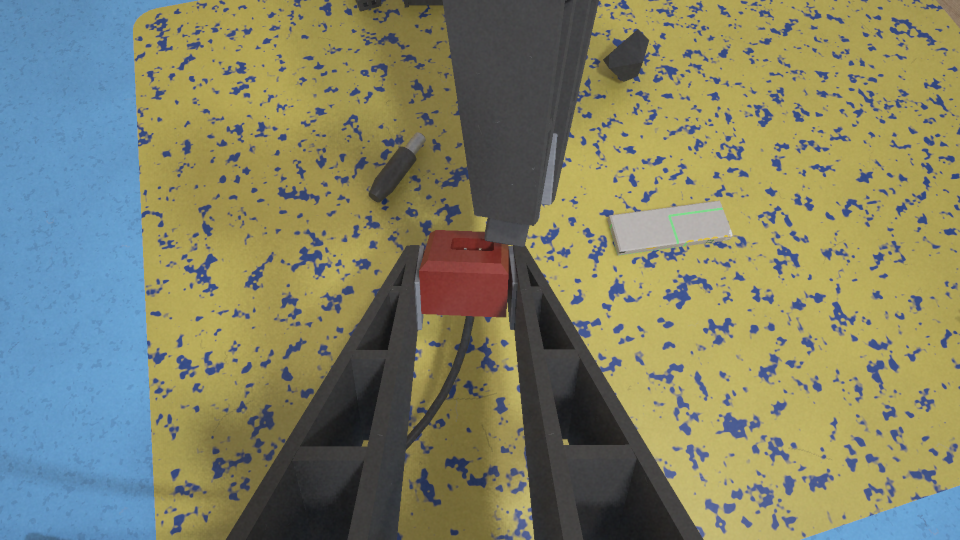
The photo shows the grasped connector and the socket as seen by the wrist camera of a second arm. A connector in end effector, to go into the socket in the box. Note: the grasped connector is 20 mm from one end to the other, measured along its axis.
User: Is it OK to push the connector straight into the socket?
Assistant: Not yet. Swing the connector's rear end 9° left and 2° to the near side, pivoting on its tip. Shift the connector 9 mm left. Then guide it straight in.

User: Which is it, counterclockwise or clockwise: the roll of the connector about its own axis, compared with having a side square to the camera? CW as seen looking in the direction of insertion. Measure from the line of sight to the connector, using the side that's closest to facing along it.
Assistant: counterclockwise

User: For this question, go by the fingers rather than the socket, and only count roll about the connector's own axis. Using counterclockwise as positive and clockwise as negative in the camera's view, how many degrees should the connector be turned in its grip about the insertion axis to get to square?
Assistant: -21°
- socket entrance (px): [472, 244]
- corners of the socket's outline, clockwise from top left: [452, 237], [494, 239], [493, 251], [450, 249]
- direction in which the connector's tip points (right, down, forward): [-0.17, 0.87, 0.46]
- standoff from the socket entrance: 2 mm
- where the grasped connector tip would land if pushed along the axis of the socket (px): [504, 244]
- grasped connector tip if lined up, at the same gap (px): [472, 238]
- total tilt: 9°
